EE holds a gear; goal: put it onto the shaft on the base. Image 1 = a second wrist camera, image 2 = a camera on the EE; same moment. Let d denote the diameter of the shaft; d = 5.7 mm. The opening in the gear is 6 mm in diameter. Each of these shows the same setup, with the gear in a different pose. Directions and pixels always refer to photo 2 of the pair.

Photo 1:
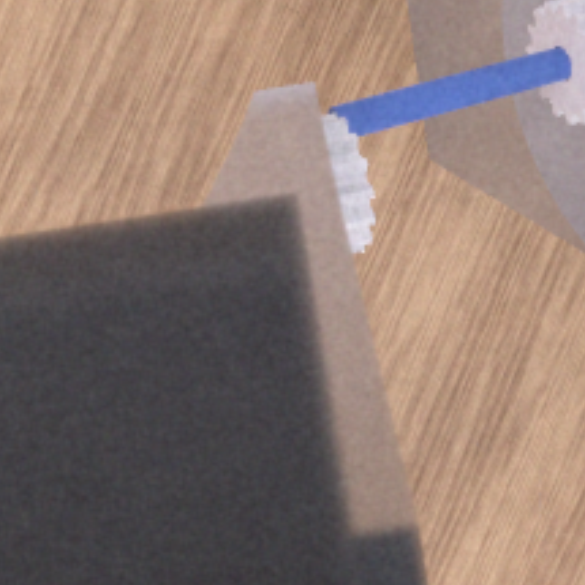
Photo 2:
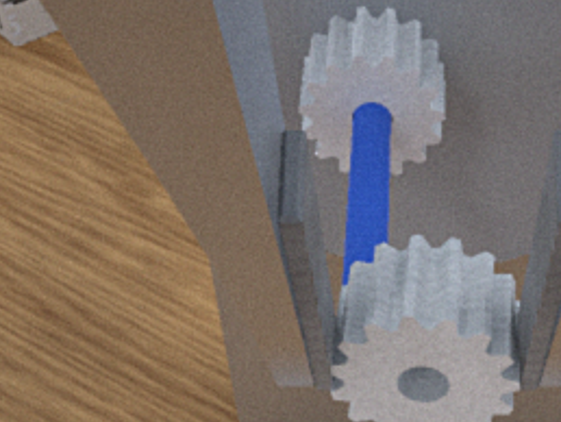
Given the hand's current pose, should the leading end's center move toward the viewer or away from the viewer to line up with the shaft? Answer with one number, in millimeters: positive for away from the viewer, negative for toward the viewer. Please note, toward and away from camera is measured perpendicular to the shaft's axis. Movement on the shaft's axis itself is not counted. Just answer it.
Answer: 4.1
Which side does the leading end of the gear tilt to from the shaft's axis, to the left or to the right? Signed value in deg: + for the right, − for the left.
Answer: 4
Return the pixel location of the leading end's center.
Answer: (430,304)

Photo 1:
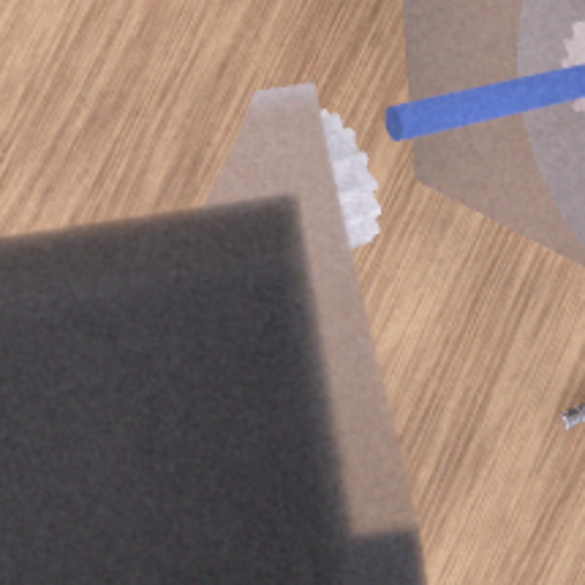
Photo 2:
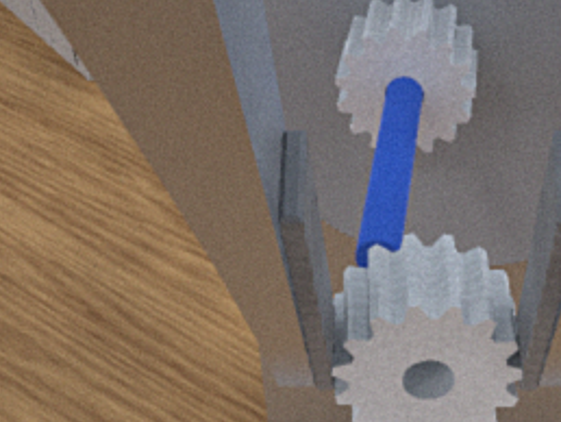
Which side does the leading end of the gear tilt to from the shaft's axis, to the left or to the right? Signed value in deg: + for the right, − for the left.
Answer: -7
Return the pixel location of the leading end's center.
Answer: (423,306)

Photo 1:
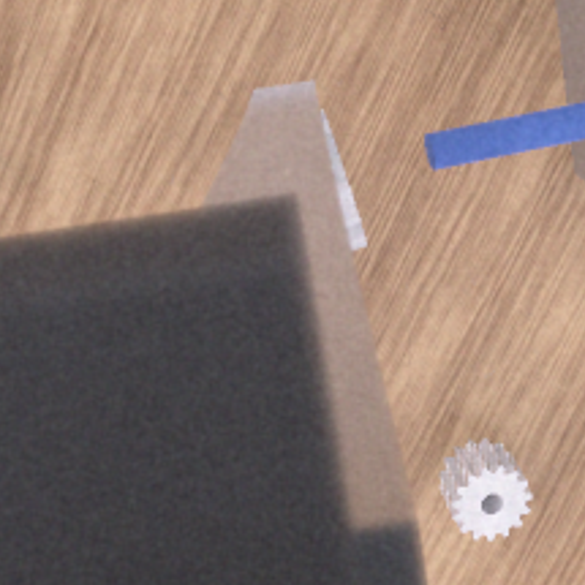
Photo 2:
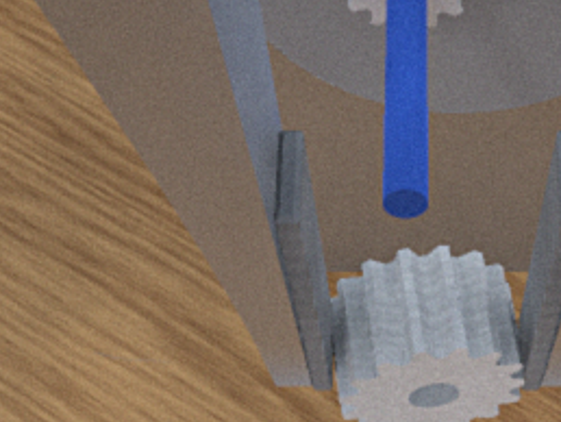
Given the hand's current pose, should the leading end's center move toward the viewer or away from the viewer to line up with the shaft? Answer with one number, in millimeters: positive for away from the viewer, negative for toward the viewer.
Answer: -0.7
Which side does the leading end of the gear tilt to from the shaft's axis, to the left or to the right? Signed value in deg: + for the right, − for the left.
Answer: -8
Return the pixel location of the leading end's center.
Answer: (418,298)

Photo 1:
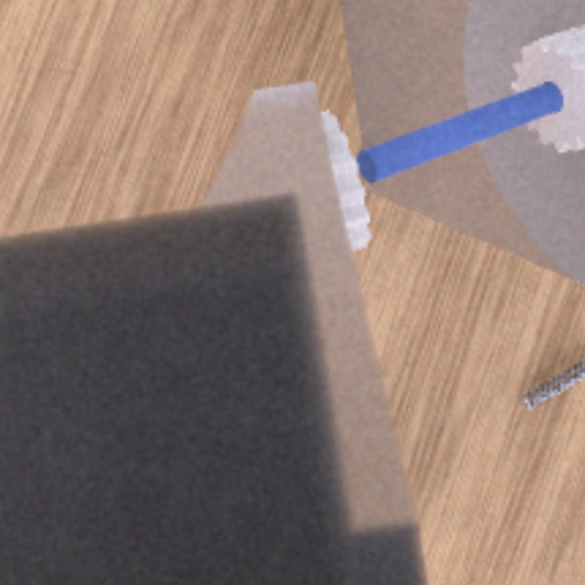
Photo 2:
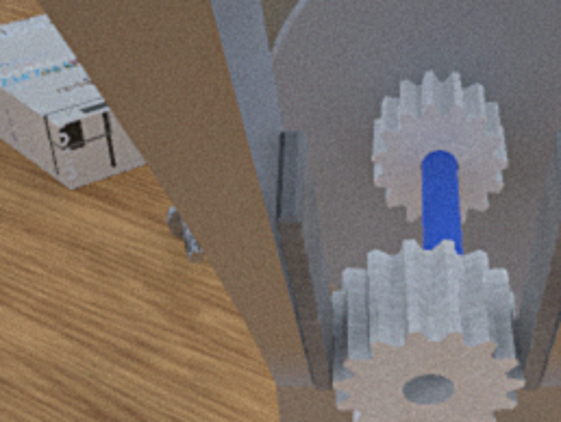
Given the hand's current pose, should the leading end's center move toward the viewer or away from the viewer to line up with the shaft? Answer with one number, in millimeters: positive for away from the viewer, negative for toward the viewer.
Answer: 8.1
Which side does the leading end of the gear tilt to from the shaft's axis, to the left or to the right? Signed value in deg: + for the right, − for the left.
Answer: -2
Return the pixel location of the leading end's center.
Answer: (422,300)

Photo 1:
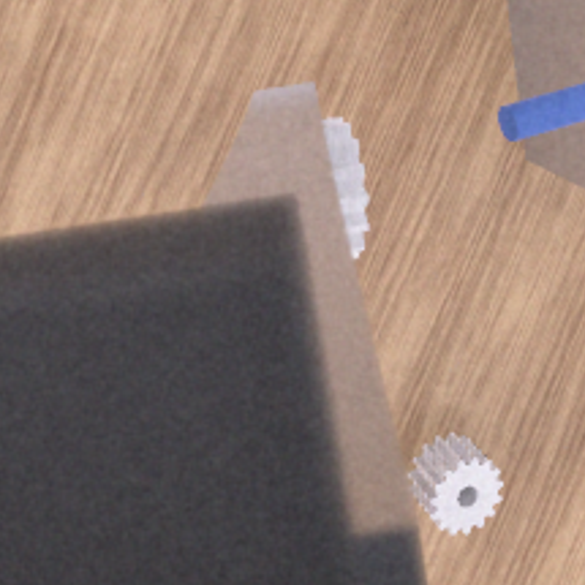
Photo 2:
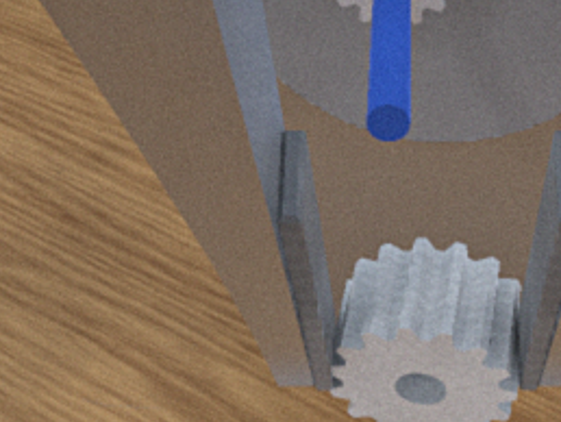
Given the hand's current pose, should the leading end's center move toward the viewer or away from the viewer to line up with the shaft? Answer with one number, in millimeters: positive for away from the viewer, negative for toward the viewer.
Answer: -8.0
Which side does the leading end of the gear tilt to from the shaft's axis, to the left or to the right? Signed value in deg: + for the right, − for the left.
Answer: 8
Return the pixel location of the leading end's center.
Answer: (435,301)

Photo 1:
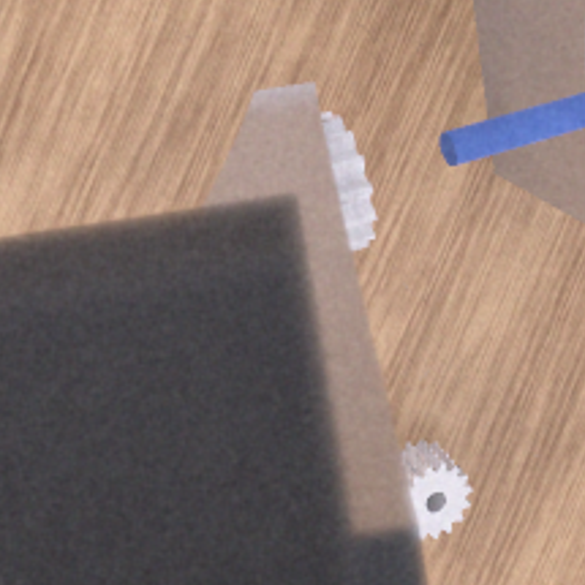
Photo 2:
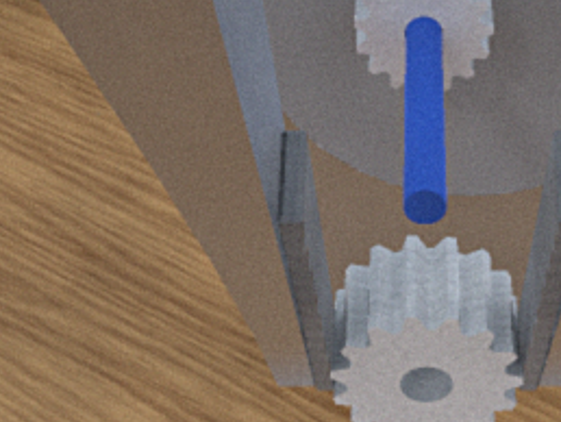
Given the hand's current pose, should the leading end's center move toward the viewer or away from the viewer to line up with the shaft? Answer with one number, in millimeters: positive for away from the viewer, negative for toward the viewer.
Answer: 0.0
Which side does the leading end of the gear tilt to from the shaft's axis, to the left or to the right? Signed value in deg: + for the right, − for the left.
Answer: 0
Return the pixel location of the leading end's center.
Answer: (425,303)
